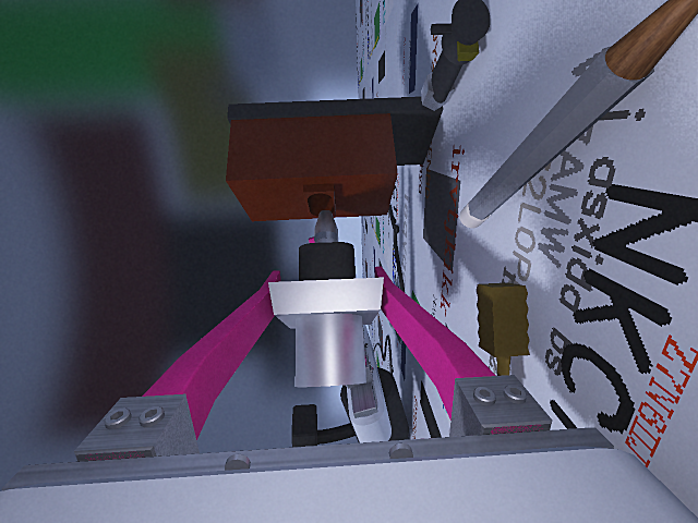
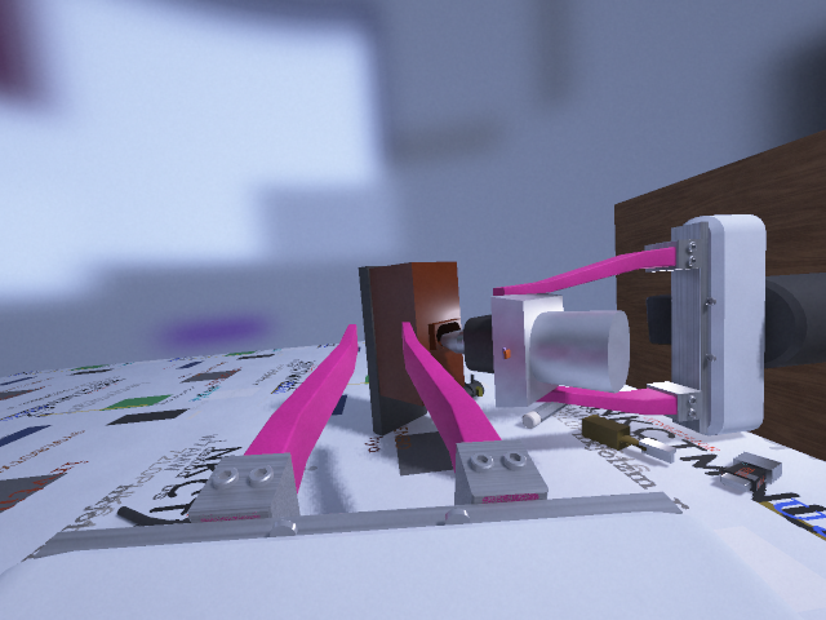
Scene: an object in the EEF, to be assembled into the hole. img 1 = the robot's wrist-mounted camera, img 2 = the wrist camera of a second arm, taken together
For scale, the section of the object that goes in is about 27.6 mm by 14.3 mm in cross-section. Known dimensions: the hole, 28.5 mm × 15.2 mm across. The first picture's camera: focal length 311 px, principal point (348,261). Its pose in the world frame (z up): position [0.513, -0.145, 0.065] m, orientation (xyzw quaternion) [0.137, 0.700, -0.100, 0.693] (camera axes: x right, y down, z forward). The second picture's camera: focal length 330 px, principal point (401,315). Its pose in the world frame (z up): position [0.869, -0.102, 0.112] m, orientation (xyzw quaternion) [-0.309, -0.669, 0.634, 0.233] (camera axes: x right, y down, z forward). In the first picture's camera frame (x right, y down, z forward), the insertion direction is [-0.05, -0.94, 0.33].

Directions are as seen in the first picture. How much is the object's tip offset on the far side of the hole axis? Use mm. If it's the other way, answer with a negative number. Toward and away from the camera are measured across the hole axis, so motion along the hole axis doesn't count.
6.7
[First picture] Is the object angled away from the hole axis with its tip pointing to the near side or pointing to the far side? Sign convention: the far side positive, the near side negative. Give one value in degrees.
0.0
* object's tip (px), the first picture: (325,215)
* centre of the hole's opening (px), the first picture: (320,205)
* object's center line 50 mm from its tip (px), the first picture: (328,292)
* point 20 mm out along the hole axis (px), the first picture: (321,235)
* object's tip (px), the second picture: (447,339)
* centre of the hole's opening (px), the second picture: (449,333)
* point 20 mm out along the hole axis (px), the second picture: (473,335)
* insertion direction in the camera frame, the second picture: [-0.71, 0.00, 0.71]
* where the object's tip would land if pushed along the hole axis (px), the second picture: (443,339)
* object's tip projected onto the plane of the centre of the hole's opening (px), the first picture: (325,211)
